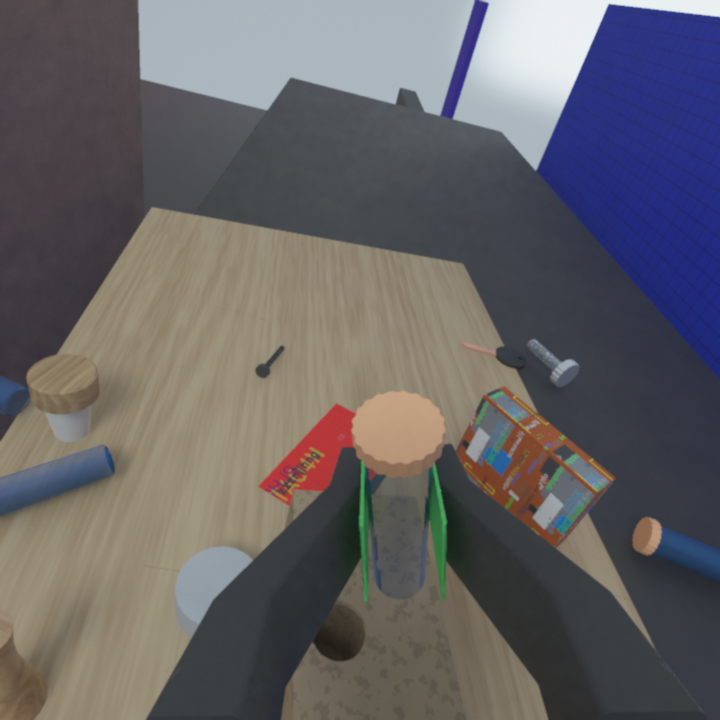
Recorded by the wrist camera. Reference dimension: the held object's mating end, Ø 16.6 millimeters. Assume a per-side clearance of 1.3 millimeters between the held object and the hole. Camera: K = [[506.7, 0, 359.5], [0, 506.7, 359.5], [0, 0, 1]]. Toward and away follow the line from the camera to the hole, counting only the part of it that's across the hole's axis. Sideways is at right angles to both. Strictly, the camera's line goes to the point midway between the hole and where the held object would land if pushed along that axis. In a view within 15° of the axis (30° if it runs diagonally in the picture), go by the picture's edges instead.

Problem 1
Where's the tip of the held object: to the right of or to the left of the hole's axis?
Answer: Right
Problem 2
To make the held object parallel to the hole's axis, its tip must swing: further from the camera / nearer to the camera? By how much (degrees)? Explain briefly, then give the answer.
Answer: Tip at (399,574)
50 mm back along its center line: (398,489)
If it were straight, that would be at (450,475)
The difference has a component of 29.9 px nearer to the camera
At about 2.81 px/mm, that's 29.9 / 2.81 = 10.6 mm
Its tail end leans asin(10.6 / 50) = 12° that way, so its tip points further from the camera
Final answer: 12 degrees nearer
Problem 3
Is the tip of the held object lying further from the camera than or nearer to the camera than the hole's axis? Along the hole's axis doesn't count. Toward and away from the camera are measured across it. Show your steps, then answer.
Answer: Tip at (399,574), hole at (338,630)
Gap along the axis ≈ 31.2 mm
Pushed straight in, it lands at (375,620)
Its miss has a component of 28.6 px further from the camera
Scale that way ≈ 2.75 px/mm
Offset = 28.6 / 2.75 = 10.4 mm
Final answer: Further
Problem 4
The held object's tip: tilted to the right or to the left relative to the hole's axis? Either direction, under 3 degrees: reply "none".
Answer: Right
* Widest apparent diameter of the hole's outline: 58 px
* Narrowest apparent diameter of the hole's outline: 53 px
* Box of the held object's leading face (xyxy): [376, 552, 422, 598]
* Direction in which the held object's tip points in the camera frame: [0.06, 0.73, 0.68]
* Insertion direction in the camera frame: [-0.23, 0.77, 0.59]
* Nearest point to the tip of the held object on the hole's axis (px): (359,585)
